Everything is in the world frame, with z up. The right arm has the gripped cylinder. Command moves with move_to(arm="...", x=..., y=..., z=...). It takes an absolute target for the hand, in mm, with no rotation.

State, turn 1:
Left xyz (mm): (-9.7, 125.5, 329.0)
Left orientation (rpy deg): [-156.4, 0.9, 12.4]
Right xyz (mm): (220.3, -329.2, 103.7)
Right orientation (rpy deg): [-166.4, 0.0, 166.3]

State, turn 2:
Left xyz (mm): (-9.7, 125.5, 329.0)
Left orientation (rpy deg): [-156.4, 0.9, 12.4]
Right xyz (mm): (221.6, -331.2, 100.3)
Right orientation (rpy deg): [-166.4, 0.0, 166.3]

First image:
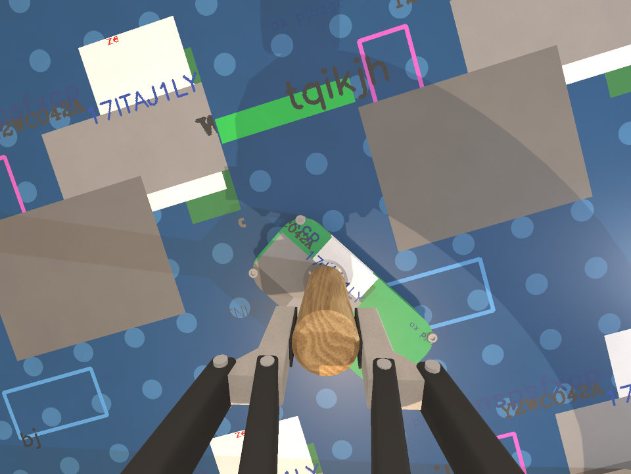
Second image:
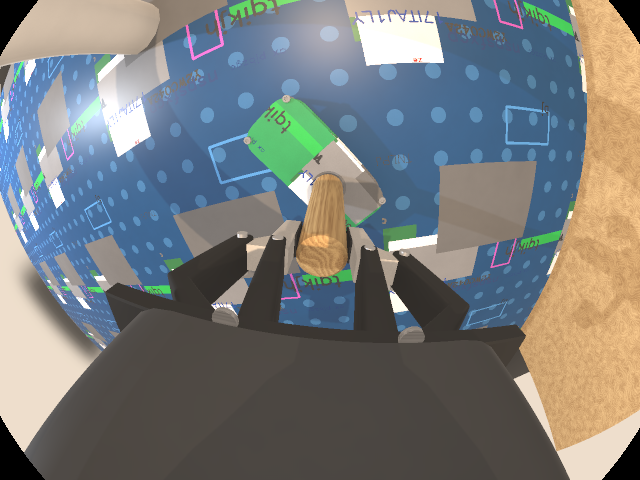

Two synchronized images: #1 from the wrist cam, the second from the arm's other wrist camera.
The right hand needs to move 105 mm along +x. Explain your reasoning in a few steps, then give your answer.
Now at (221.6, -331.2, 100.3)
Move by (105.0, 0.0, 0.0)
x: 221.6 + 105.0 = 326.6
y: -331.2 + 0.0 = -331.2
z: 100.3 + 0.0 = 100.3
So: move_to(arm="right", x=326.6, y=-331.2, z=100.3)
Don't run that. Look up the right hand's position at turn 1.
(220.3, -329.2, 103.7)
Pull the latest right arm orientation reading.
[-166.4, 0.0, 166.3]
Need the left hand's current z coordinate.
329.0 mm
